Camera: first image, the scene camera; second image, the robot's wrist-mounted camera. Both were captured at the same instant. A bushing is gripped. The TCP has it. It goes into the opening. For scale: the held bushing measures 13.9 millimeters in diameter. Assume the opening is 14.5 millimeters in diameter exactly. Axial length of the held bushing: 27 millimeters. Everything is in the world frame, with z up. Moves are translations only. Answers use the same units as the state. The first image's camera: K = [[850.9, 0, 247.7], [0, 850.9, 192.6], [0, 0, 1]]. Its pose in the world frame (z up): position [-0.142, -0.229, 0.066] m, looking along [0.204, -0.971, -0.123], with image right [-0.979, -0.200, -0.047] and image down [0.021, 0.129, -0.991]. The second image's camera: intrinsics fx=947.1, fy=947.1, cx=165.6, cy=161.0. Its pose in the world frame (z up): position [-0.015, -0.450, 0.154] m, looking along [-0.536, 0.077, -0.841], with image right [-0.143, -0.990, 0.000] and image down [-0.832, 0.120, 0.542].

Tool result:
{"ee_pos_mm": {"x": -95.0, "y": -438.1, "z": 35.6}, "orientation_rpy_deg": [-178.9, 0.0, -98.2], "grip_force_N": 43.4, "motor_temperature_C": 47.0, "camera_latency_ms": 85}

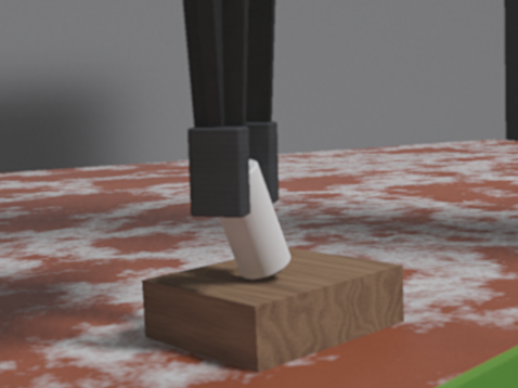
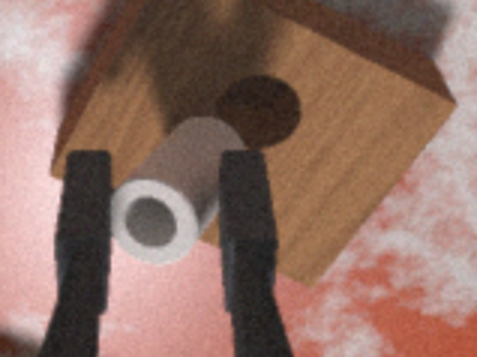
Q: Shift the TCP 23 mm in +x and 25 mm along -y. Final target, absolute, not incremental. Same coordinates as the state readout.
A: {"x": -72.0, "y": -463.1, "z": 35.6}
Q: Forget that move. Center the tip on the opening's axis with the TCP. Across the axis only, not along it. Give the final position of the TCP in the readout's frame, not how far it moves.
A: {"x": -90.3, "y": -447.6, "z": 35.6}
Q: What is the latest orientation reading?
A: [-178.9, 0.0, -98.2]
